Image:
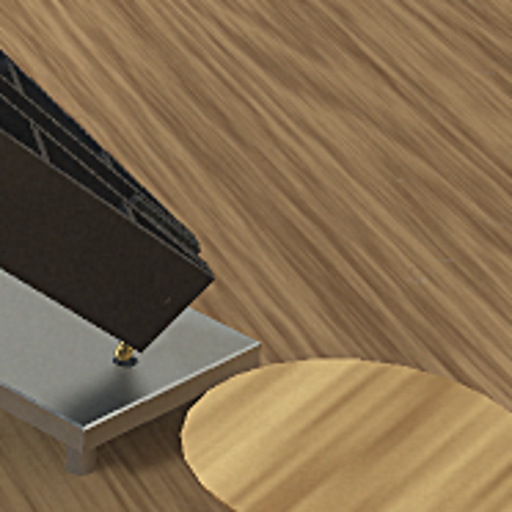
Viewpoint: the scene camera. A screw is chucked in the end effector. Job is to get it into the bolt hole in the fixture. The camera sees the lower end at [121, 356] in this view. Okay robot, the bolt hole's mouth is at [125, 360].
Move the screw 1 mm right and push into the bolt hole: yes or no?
No. Swing the screw's back end 20° left, pivoting on its lower end. Then make that move, and guide it straight in.
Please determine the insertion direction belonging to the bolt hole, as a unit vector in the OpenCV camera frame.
[-0.03, 0.93, 0.37]
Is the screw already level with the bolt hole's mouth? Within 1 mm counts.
Yes
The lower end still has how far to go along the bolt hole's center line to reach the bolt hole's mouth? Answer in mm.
1 mm
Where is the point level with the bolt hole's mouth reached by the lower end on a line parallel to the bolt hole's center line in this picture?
[121, 359]
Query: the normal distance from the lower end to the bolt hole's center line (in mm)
1 mm
